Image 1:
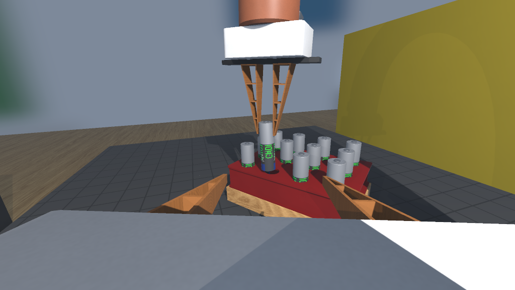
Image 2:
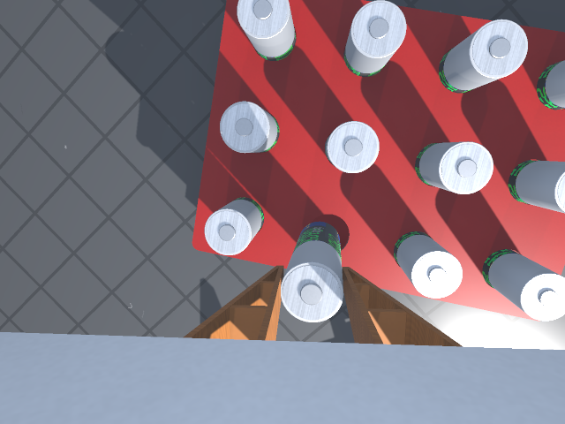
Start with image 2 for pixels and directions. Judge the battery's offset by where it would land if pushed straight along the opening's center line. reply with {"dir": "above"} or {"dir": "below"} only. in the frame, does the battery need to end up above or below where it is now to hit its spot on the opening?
{"dir": "above"}
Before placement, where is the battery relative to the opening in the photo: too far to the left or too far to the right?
It's too far to the left.
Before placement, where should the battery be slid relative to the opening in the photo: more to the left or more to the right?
It should be slid more to the right.
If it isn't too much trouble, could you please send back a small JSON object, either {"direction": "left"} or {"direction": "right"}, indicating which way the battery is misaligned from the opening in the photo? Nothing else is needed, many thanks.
{"direction": "left"}
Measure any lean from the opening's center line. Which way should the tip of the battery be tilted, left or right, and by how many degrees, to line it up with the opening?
Left, 2 degrees
